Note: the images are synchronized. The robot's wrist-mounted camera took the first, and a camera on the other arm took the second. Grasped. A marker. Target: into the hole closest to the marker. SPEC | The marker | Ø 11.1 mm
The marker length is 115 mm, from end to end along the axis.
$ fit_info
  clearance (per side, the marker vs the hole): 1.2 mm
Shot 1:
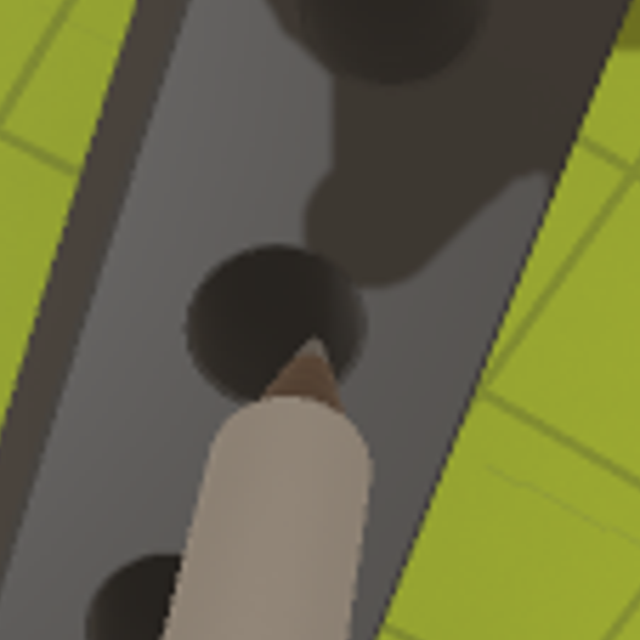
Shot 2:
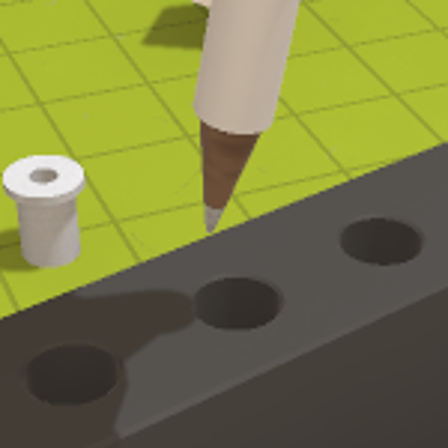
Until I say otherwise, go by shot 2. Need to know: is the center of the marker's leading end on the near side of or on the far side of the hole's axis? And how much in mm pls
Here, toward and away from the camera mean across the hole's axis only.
Near side, 1.8 mm
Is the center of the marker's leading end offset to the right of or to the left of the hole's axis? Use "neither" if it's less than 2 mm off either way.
Left
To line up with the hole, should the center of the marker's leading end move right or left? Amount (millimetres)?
Right, 3.9 mm
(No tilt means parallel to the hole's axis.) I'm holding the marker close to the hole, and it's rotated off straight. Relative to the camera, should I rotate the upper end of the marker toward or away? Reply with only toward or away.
away
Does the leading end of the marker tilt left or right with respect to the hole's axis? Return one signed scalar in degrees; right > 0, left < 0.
-10
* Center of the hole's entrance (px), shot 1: (276, 327)
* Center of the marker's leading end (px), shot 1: (315, 344)
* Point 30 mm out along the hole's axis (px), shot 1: (303, 471)
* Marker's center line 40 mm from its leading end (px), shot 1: (260, 612)
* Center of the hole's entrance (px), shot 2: (236, 300)
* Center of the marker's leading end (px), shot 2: (209, 230)
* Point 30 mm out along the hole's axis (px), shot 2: (235, 129)
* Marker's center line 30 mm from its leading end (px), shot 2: (245, 49)
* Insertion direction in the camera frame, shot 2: [-0.05, 0.77, 0.63]
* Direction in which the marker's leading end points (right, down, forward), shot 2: [-0.22, 0.74, 0.63]
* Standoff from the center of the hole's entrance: 14.2 mm
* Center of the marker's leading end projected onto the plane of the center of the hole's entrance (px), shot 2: (211, 308)
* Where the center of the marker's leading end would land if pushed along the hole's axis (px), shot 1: (301, 284)
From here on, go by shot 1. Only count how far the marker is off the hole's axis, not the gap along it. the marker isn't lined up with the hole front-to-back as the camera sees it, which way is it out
forward, toward the camera
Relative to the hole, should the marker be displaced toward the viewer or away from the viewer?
Away from the viewer
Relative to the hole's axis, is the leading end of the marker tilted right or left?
Right
